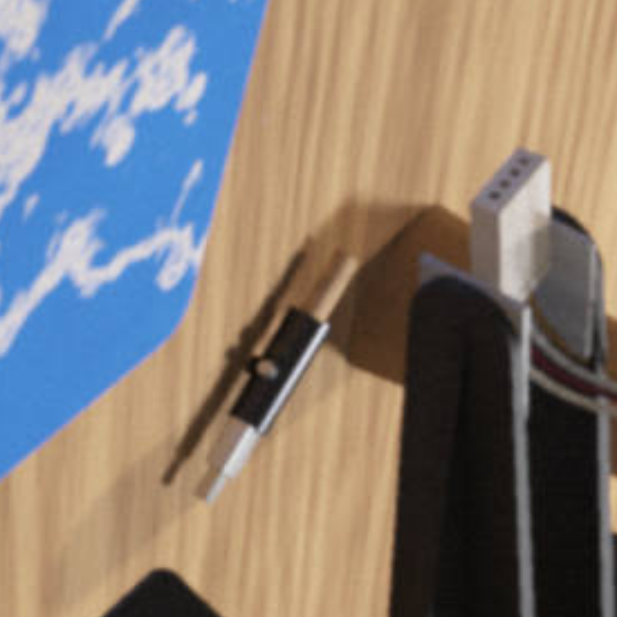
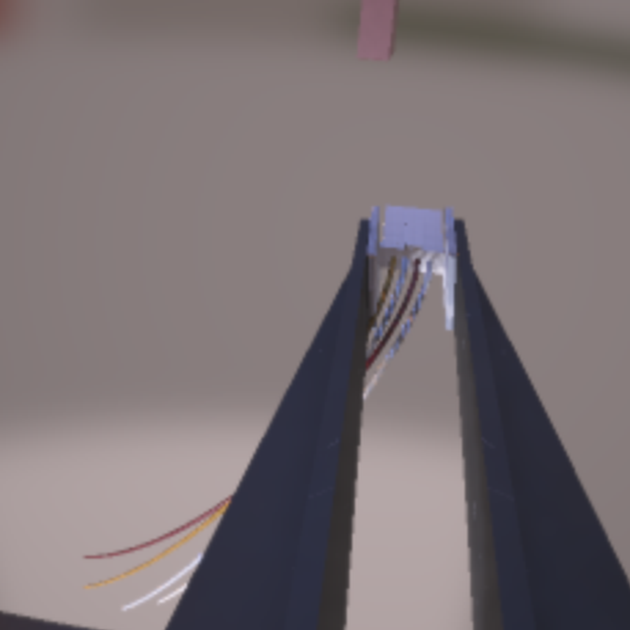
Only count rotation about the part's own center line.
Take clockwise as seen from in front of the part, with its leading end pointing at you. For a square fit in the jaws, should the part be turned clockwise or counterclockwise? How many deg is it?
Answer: clockwise, 6°
